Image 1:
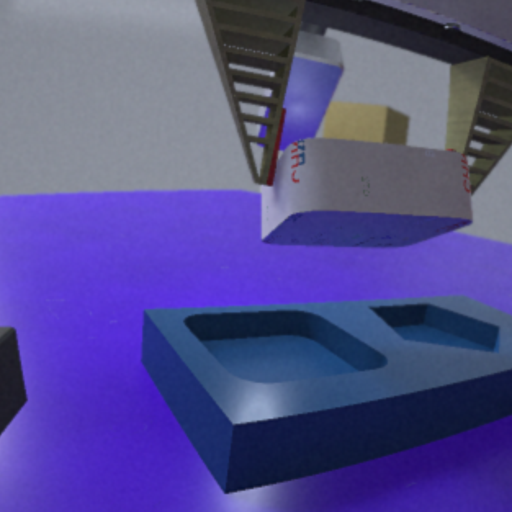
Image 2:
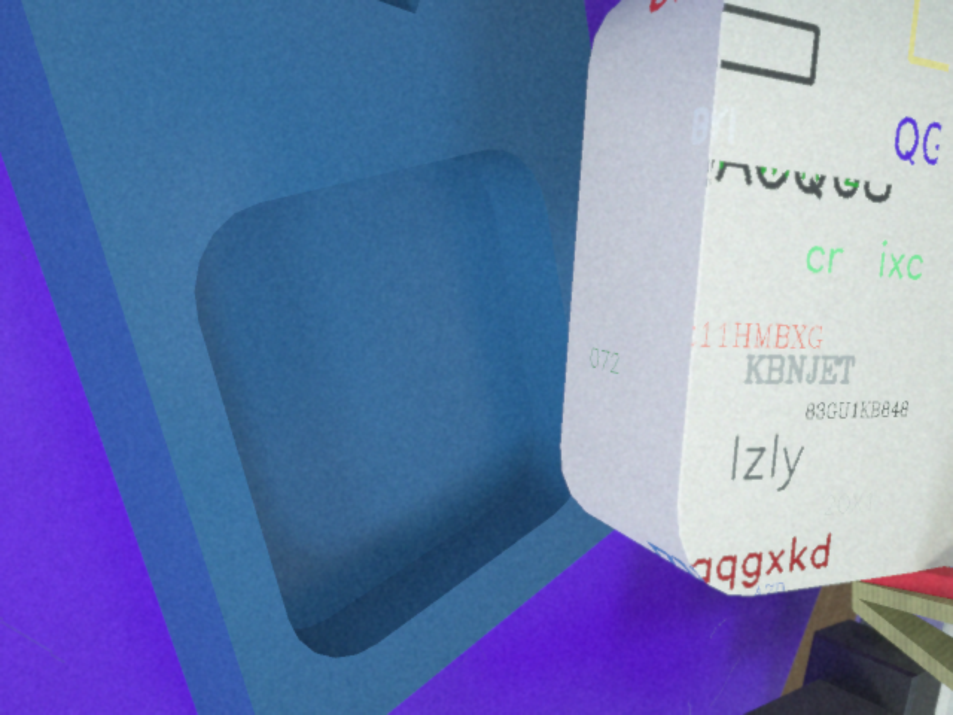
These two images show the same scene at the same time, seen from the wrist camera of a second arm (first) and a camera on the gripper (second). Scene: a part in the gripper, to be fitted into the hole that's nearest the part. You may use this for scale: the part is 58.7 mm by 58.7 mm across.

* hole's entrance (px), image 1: (282,339)
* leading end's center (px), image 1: (360,233)
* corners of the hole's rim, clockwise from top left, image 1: (175,314), (308,308), (401,365), (242,387)
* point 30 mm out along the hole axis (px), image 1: (293,261)
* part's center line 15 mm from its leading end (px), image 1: (358,189)
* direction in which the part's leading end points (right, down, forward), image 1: [0.00, 0.99, -0.12]
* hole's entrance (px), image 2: (433,387)
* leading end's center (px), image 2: (784,275)
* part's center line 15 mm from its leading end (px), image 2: (893,280)
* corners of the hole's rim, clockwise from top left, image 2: (169,223), (534,138), (593,485), (310,692)
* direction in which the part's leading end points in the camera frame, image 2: [-0.40, -0.12, 0.91]
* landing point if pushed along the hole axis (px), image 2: (513,276)
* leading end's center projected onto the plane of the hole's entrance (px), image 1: (339,359)
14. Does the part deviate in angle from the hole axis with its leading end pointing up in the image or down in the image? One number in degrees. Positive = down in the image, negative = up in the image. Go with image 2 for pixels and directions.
-4
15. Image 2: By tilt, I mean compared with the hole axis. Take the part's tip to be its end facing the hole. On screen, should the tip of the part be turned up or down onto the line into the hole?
down
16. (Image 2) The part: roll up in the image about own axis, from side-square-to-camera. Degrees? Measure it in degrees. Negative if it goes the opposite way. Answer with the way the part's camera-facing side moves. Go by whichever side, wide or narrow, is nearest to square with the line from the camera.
1
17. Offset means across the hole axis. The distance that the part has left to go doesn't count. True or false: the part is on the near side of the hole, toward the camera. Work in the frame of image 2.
False
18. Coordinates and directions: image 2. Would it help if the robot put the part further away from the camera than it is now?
No
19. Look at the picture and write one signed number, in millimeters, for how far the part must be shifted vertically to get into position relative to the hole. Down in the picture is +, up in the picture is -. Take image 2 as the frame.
+17.7 mm
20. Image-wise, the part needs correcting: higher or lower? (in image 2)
Lower
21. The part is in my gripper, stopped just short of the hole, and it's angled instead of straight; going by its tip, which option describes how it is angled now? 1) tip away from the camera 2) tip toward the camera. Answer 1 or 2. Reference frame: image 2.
1
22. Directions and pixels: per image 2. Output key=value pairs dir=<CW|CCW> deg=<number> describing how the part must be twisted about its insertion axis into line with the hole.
dir=CCW deg=18
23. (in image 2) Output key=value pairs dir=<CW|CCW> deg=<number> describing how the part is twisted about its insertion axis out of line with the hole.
dir=CW deg=18
